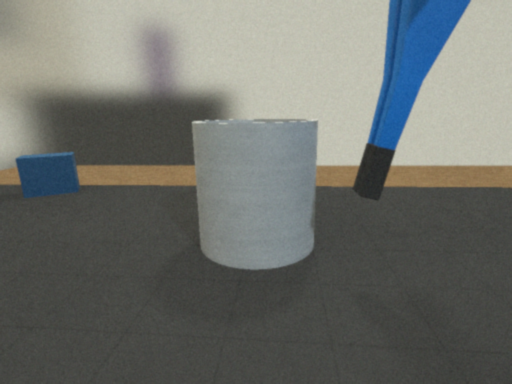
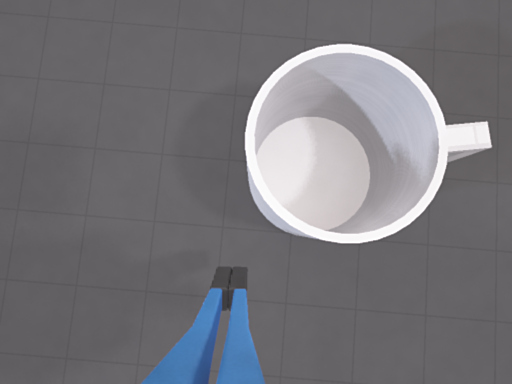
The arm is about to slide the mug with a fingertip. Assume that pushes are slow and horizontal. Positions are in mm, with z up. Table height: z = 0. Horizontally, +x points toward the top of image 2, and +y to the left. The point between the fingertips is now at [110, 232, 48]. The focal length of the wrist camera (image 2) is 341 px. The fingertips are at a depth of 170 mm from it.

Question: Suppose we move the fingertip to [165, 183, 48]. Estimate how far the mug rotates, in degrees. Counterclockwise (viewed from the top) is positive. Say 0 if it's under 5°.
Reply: 0

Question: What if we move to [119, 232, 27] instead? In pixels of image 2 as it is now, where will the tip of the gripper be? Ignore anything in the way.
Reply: [234, 255]

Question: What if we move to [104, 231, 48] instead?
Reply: [235, 288]

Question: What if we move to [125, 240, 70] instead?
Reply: [212, 247]
